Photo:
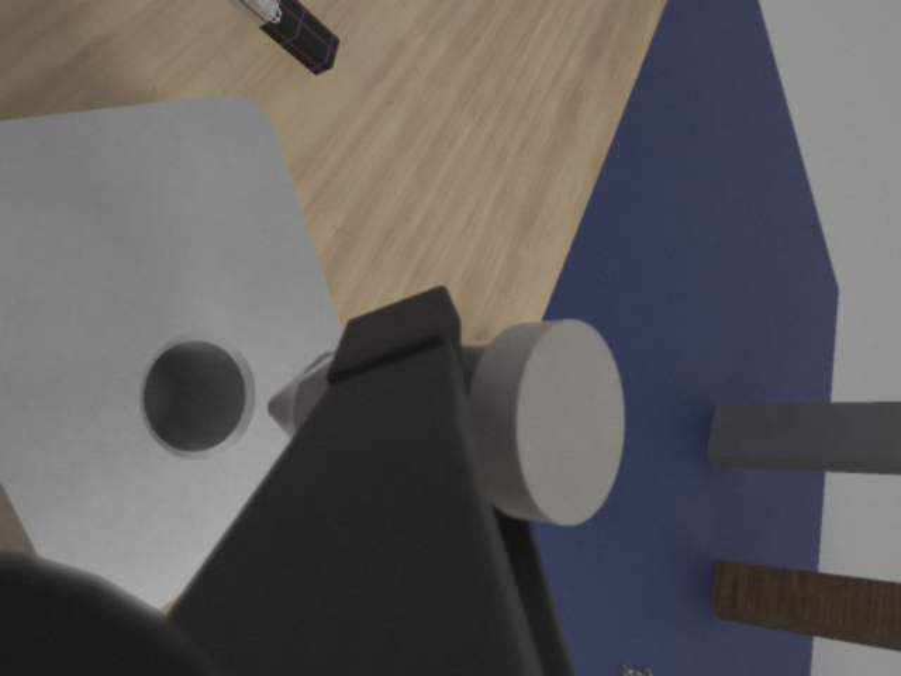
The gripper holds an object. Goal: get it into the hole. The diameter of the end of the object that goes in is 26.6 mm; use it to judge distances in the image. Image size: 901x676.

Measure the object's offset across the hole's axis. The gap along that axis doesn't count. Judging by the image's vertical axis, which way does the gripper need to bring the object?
Up
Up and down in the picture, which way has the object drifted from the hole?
Down
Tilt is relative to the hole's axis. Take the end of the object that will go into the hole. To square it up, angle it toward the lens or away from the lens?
Toward the lens
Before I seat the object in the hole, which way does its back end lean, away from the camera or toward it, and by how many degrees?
Toward the camera, by 3 degrees.
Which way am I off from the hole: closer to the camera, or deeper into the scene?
Deeper into the scene.
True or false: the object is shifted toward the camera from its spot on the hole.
False
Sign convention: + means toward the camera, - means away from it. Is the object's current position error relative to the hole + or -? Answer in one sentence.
The error is -.
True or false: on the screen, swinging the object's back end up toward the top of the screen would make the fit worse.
False
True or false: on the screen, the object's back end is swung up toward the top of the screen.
False
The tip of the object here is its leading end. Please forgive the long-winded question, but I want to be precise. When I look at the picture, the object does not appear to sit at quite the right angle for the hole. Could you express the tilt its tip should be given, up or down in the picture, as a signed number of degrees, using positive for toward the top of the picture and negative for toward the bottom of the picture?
-2°
